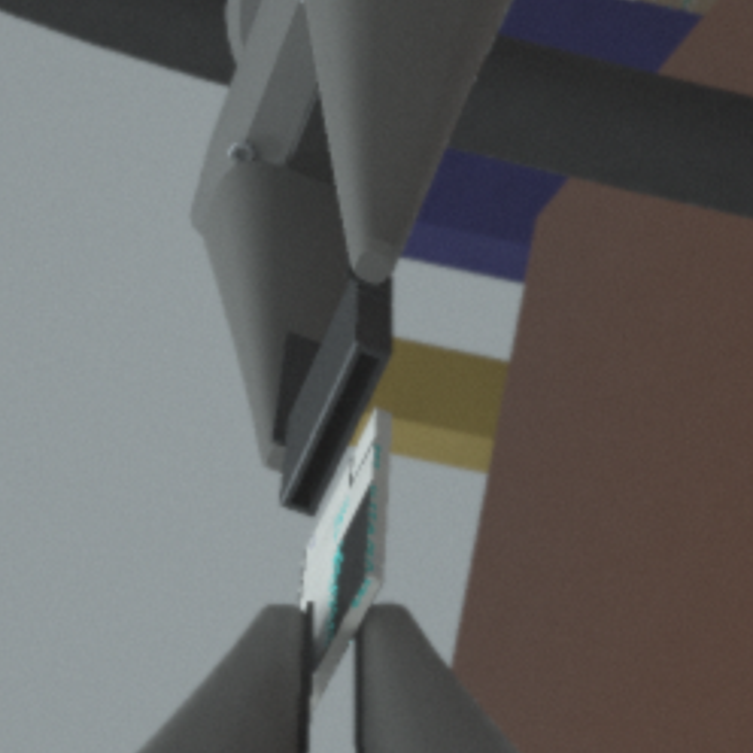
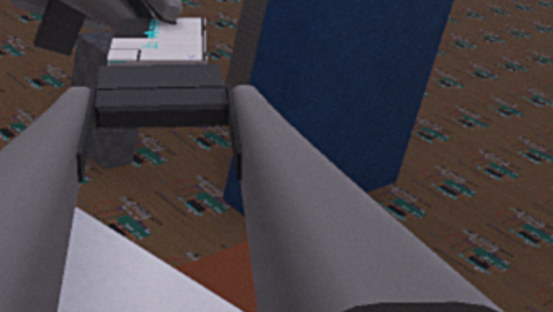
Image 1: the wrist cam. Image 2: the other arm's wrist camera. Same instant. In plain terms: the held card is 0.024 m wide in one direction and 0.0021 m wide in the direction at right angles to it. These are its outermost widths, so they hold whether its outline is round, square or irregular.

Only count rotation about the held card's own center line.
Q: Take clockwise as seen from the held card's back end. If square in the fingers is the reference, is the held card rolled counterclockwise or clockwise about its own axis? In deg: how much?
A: clockwise, 22 deg
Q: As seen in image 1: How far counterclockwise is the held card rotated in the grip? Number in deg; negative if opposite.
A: -22
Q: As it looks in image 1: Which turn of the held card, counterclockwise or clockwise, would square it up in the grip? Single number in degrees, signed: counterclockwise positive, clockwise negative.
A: +22
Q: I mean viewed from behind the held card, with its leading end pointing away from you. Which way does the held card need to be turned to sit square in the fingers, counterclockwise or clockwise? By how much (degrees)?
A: counterclockwise, 22 deg
